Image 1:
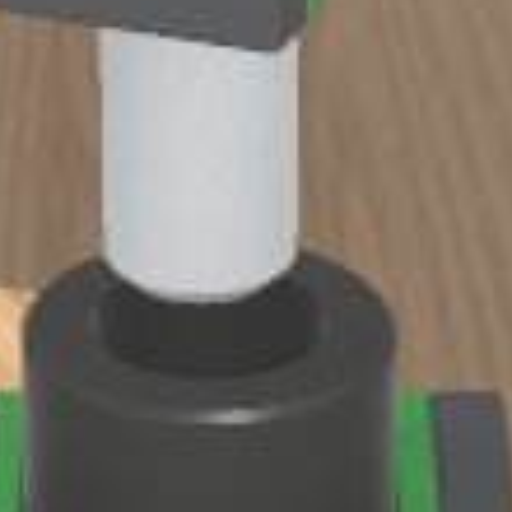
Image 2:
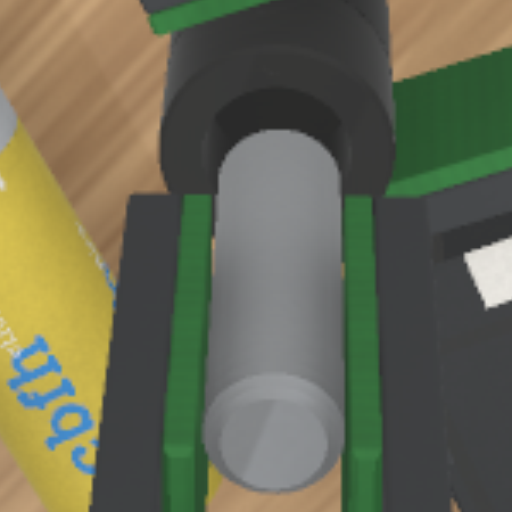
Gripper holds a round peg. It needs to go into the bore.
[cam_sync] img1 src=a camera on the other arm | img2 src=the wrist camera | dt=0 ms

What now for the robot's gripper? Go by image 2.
It's lined up and straight, so slide it straight in.
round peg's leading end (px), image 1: (200, 269)
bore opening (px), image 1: (209, 320)
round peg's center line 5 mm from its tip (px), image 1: (200, 167)
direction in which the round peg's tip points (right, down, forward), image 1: [0.00, 0.89, 0.46]
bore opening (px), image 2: (276, 154)
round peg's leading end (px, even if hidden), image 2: (279, 176)
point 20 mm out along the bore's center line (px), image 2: (271, 299)
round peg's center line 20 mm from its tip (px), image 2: (276, 324)
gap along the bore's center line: 3 mm
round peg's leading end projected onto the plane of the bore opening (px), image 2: (280, 158)
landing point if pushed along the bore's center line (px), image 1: (200, 321)
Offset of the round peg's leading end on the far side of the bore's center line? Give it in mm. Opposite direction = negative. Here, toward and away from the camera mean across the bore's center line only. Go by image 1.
0
